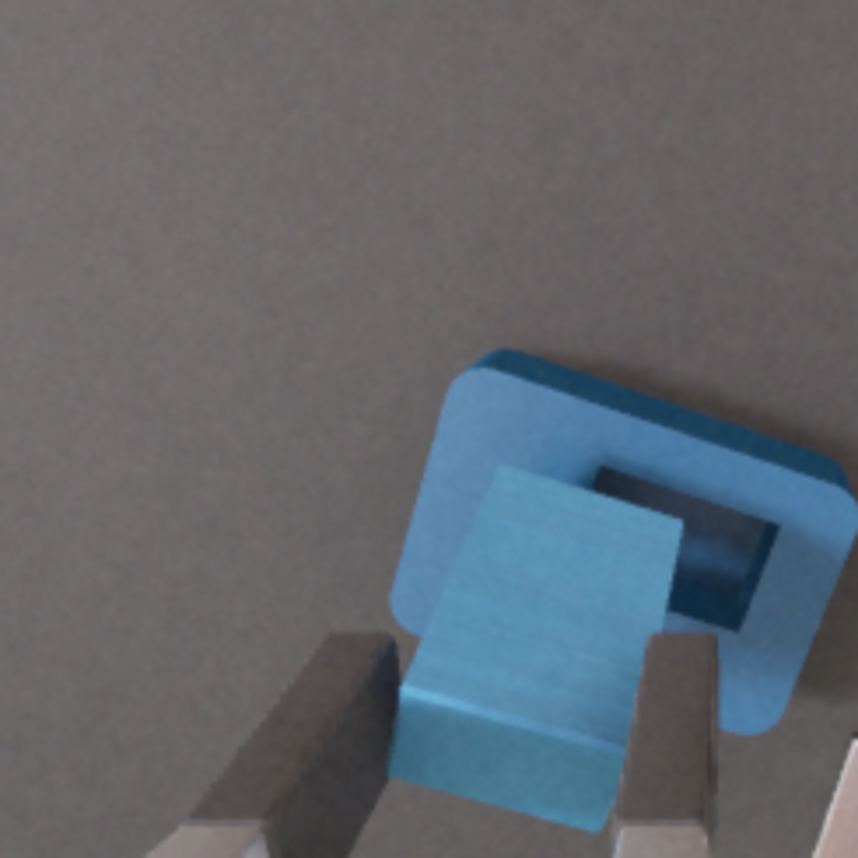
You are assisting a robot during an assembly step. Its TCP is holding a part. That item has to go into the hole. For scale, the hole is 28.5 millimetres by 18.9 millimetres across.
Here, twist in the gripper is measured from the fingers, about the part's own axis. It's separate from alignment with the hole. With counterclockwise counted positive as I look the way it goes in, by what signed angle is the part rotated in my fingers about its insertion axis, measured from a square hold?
-19°

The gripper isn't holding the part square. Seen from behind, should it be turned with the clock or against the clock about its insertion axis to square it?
It should be turned against the clock.

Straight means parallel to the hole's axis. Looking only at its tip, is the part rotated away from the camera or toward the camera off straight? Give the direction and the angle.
Toward the camera, 21°

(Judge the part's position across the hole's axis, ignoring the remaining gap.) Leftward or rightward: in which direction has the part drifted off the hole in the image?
Leftward

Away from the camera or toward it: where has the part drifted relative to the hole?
Toward it

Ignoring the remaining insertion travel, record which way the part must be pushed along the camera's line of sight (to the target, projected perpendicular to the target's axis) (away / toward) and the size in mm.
Away, 2.3 mm
